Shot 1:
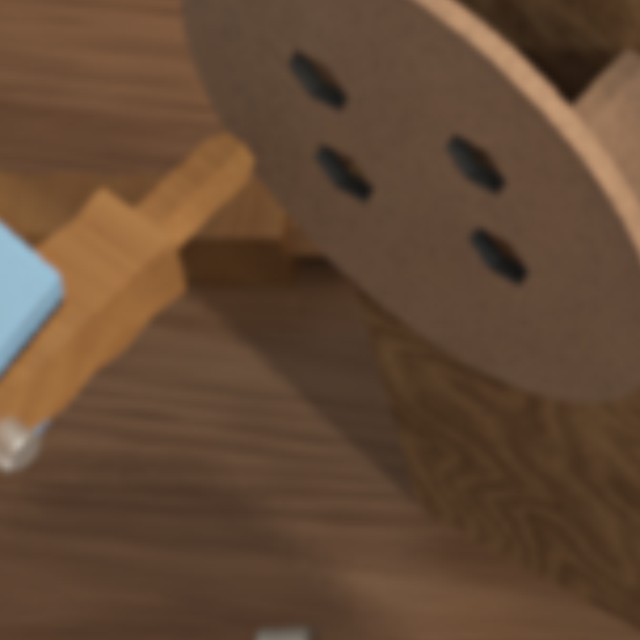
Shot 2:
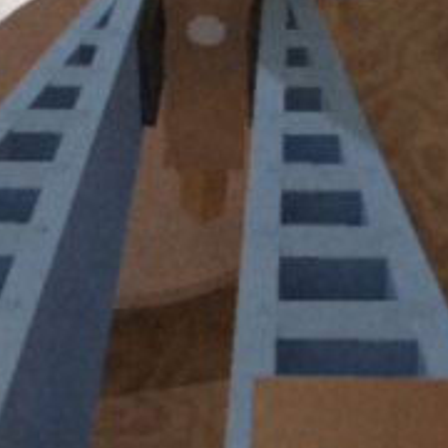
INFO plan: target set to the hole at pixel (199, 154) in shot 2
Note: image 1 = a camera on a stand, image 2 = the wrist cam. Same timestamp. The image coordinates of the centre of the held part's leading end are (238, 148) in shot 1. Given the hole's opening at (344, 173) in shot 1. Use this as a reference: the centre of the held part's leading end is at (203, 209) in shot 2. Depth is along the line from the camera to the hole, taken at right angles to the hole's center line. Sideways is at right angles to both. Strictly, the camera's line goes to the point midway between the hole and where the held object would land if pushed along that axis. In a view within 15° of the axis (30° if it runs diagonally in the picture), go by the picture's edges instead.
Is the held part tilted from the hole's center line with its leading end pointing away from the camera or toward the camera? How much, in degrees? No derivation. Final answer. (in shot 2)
3° away
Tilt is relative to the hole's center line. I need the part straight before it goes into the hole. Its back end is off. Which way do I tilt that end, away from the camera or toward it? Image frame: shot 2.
Away from the camera.
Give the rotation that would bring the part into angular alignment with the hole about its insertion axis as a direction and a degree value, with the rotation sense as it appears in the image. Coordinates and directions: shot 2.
anticlockwise 8 deg
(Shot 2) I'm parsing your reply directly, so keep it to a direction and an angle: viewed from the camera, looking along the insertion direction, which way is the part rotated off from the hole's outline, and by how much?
clockwise 8°
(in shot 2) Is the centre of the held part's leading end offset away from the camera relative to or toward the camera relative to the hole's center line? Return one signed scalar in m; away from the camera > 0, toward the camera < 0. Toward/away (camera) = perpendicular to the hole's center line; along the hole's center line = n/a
-0.0125
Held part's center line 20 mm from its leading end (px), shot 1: (118, 263)
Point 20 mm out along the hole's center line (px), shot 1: (230, 288)
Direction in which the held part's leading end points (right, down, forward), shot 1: [0.60, -0.70, 0.39]
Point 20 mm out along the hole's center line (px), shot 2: (197, 56)
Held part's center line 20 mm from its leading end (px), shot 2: (206, 110)
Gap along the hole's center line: 0.0038 m
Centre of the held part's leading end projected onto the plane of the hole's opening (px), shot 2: (203, 228)
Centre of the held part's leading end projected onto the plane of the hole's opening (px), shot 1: (260, 127)
